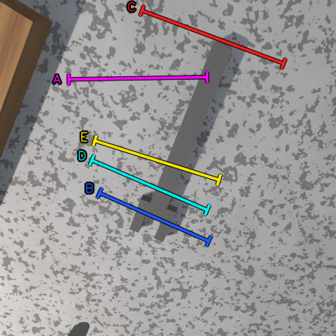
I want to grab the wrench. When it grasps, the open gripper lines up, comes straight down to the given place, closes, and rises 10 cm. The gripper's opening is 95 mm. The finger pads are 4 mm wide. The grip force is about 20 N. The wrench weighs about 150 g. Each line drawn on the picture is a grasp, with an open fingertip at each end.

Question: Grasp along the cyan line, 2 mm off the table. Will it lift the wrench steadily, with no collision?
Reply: Yes
